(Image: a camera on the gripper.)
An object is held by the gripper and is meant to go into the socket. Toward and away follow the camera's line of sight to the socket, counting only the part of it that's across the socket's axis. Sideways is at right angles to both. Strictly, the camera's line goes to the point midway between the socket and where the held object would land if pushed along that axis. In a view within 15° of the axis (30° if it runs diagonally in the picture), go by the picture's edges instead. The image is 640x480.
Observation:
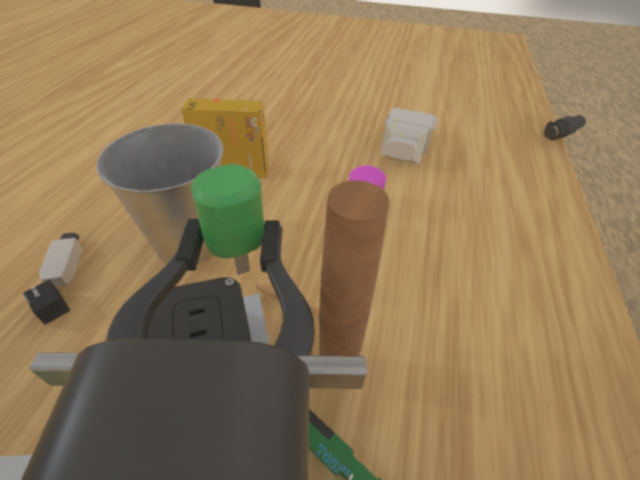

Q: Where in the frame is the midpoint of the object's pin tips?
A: x=239, y=263
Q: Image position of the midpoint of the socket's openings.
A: x=197, y=322
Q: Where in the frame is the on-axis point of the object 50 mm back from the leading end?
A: x=225, y=181
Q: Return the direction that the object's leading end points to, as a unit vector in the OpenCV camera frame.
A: [-0.04, 0.69, 0.72]
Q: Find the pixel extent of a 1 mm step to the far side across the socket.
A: 1.7
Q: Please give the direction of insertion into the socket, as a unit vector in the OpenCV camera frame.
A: [-0.02, 0.71, 0.71]
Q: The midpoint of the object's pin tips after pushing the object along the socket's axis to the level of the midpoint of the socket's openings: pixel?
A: x=245, y=291
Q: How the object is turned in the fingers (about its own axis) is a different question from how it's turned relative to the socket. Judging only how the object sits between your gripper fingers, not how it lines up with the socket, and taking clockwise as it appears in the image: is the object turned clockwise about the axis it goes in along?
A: No
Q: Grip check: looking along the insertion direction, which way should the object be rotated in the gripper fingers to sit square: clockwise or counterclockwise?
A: Clockwise
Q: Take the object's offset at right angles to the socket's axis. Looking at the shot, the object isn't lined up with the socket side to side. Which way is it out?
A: Right
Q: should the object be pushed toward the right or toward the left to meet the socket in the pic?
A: toward the left
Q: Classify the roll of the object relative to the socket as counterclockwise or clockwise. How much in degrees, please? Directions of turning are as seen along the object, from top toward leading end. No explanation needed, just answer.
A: counterclockwise, 11°
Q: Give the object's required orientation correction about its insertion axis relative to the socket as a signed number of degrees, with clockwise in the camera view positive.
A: 11°
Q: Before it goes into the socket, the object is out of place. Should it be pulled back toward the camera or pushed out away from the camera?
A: Pulled back
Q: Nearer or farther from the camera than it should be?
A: farther
